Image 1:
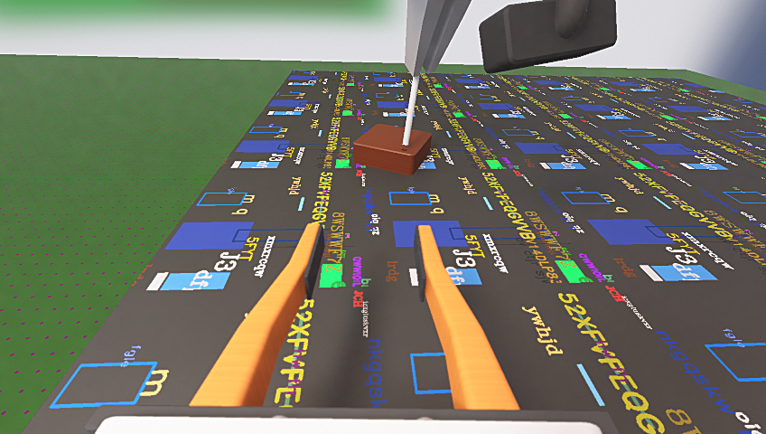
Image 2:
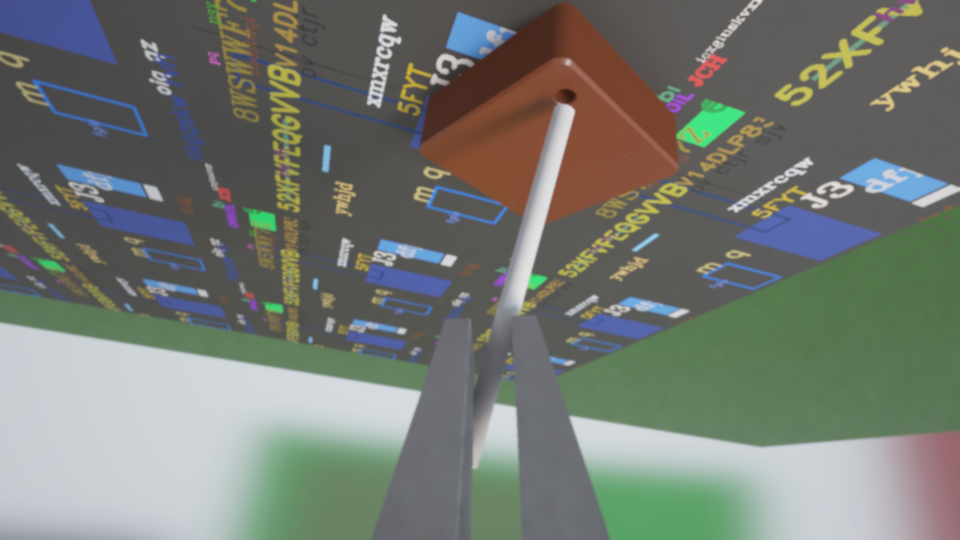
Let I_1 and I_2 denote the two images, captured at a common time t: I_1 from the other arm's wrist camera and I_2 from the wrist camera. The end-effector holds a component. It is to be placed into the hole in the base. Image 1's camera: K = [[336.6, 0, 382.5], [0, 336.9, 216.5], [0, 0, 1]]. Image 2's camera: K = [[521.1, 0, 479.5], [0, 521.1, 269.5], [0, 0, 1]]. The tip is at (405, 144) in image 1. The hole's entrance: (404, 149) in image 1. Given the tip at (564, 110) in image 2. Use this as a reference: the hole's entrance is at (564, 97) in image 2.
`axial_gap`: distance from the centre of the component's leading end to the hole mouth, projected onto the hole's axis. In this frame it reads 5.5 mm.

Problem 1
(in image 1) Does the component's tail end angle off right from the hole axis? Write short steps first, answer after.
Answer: Tip at (405, 144)
50 mm back along its center line: (413, 91)
If it were straight, that would be at (409, 93)
The difference has a component of 4.7 px right
At about 1.07 px/mm, that's 4.7 / 1.07 = 4.4 mm
Its tail end leans asin(4.4 / 50) = 5° that way, so its tip points left
So: Yes
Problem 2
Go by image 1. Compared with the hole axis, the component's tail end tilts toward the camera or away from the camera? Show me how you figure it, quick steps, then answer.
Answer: If it were straight, the component would be seen about 67° from end-on
It's seen about 81° from end-on
Its tail end leans 81 - 67 = 14° away from the camera, so its tip points toward the camera
So: Away
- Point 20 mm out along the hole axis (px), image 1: (406, 130)
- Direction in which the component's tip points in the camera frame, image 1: [-0.14, 0.92, 0.37]
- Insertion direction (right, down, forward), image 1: [-0.03, 0.82, 0.58]
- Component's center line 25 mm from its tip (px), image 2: (543, 186)
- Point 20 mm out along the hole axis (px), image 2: (562, 152)
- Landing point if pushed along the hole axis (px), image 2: (564, 95)
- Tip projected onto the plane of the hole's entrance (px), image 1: (405, 149)
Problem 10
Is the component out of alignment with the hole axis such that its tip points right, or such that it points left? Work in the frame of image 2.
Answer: Right
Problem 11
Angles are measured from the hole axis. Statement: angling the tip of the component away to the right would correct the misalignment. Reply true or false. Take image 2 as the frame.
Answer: false
